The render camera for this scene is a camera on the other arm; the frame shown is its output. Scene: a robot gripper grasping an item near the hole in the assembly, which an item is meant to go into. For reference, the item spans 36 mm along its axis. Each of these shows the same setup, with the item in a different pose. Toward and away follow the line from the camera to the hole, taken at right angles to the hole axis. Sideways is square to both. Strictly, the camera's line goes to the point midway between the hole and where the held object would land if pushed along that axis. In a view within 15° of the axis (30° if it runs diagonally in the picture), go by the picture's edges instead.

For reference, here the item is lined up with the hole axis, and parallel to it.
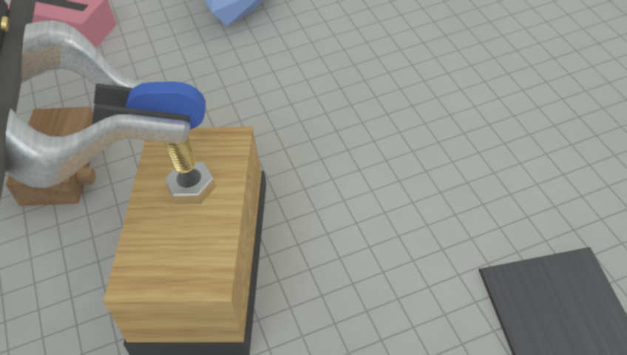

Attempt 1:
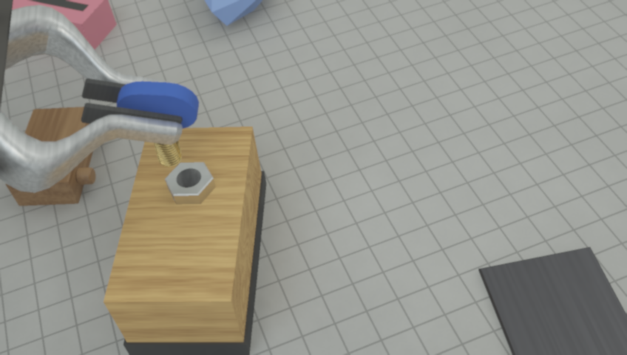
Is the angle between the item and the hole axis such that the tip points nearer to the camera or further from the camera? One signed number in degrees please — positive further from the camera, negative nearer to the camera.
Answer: 8
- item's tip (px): (170, 158)
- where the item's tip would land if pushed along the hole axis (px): (177, 179)
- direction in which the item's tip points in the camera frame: [-0.04, 0.55, 0.83]

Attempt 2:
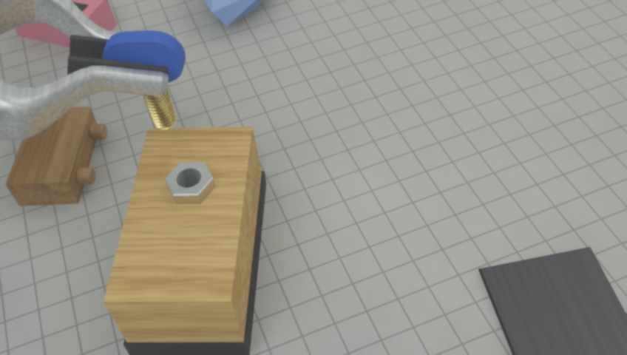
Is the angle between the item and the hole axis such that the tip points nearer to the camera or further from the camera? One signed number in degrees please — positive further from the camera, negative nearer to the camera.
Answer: 0
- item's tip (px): (165, 121)
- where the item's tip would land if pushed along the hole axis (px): (179, 164)
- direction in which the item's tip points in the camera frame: [0.07, 0.64, 0.76]

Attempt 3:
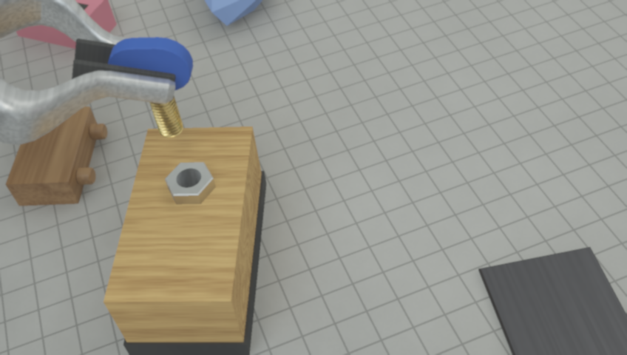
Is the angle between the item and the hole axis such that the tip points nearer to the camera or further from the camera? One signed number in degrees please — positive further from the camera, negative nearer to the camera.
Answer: 0
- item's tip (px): (171, 129)
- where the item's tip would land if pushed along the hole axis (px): (186, 175)
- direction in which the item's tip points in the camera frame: [0.07, 0.64, 0.76]

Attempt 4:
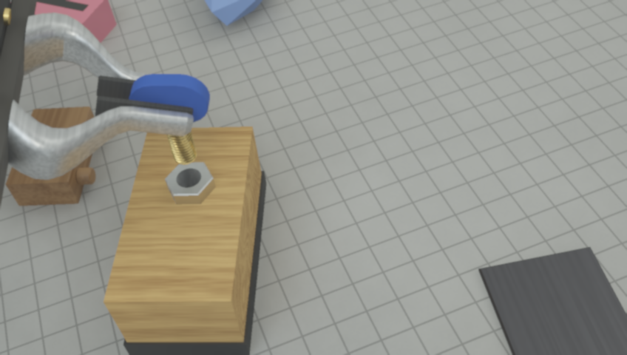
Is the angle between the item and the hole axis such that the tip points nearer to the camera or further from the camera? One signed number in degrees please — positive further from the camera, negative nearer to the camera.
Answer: 2
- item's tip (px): (185, 156)
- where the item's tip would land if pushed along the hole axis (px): (191, 174)
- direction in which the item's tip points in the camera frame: [0.03, 0.63, 0.78]
